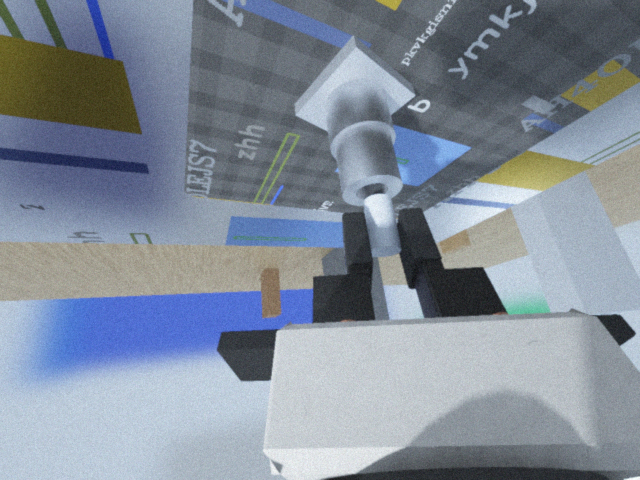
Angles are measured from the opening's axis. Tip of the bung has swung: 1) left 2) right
2
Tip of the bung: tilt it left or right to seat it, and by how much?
Left by 4°
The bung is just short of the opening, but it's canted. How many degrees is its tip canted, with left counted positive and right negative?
-4°
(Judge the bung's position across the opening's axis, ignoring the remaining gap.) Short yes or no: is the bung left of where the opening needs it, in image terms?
No
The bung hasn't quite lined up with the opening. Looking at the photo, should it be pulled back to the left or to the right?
It should be pulled back to the left.
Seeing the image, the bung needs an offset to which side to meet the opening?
The left
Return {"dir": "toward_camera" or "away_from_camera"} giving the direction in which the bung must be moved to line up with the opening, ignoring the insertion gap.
{"dir": "toward_camera"}
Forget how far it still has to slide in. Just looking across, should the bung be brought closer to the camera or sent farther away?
closer
